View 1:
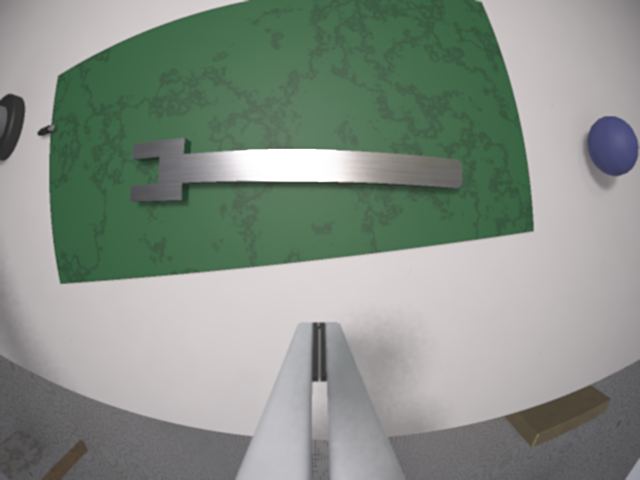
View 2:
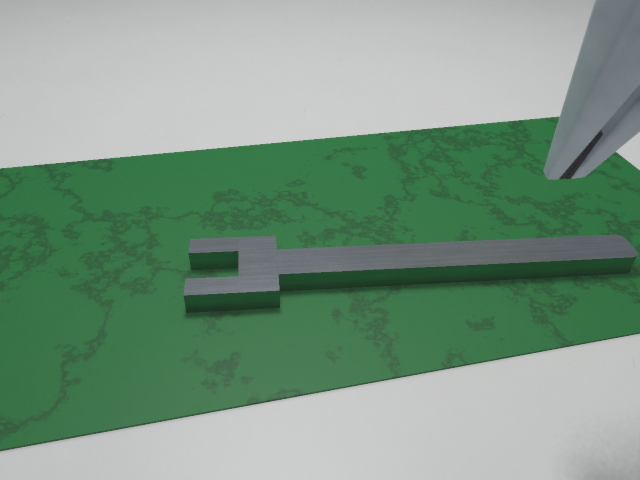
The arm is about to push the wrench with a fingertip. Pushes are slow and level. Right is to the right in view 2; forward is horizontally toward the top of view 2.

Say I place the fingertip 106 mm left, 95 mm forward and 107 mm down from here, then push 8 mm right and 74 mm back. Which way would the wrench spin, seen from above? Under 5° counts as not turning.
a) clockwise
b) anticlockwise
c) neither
b
